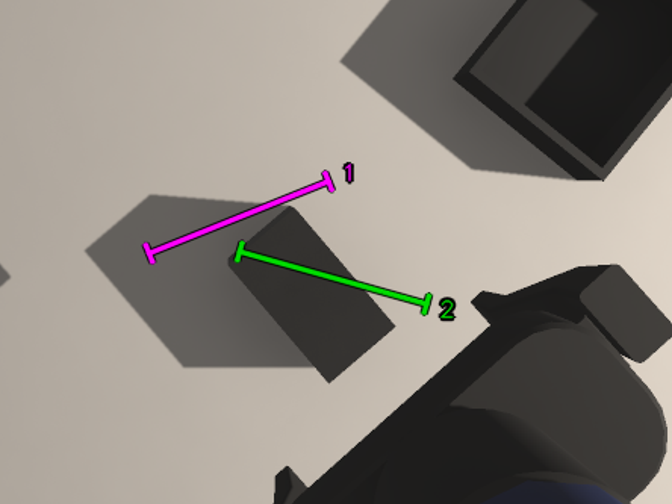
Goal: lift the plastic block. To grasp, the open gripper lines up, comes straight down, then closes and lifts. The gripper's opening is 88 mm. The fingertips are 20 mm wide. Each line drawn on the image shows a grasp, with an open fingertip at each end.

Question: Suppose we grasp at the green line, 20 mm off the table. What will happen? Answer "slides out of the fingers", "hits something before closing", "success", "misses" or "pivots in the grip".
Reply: hits something before closing
